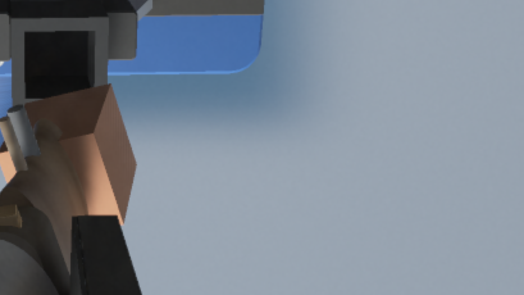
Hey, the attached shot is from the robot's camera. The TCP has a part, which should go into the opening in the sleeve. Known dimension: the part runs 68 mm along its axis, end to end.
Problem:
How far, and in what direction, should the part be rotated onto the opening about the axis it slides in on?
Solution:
18.0 degrees clockwise
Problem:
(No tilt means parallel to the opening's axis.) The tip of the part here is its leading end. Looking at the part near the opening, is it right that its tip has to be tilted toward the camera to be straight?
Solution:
No
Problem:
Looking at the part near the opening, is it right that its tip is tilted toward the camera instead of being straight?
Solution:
Yes
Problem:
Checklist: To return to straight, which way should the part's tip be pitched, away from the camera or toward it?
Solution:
The tip should be pitched 1.6° away from the camera.
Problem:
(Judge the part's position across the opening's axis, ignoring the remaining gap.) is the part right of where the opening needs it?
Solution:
yes
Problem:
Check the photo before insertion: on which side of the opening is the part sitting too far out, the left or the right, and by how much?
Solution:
The right, 2 mm
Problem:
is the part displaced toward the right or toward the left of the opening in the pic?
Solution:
toward the right
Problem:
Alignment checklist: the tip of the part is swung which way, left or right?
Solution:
right
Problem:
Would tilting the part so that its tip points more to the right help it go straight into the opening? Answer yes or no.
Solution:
no
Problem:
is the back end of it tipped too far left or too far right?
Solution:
left
